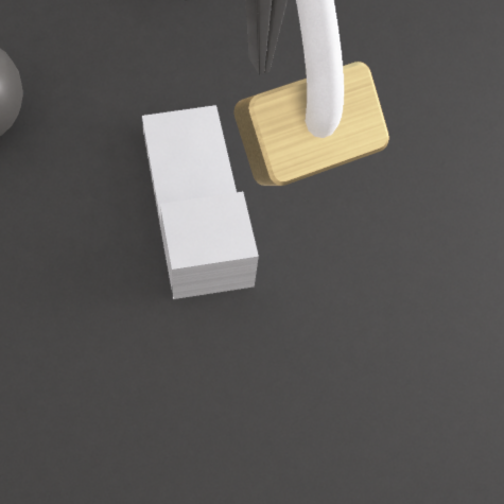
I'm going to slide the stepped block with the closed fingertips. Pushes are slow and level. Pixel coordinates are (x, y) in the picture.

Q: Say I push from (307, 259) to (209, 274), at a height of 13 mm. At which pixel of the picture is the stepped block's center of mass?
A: (199, 211)

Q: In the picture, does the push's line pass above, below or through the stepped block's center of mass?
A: Below it

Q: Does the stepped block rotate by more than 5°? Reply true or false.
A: true
